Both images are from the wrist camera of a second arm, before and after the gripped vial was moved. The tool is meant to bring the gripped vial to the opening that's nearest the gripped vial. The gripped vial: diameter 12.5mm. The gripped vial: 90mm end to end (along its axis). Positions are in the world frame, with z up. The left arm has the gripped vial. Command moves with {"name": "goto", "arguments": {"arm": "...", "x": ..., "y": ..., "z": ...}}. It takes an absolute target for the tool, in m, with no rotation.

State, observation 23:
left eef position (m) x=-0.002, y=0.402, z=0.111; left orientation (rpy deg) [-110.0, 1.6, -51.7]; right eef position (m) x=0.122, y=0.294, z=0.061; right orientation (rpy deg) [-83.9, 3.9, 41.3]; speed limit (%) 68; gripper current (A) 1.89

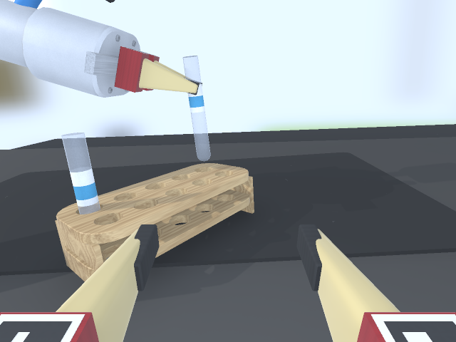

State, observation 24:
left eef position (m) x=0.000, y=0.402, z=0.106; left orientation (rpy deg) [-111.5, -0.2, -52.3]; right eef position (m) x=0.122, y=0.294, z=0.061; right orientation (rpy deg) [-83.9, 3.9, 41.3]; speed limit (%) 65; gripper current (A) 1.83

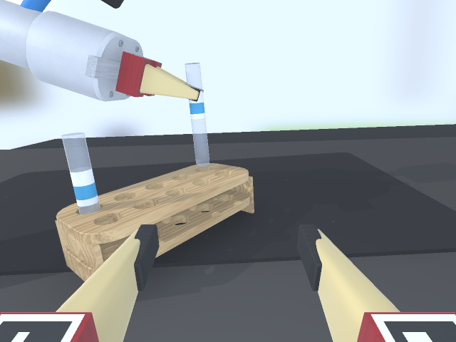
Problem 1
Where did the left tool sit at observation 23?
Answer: x=-0.002, y=0.402, z=0.111
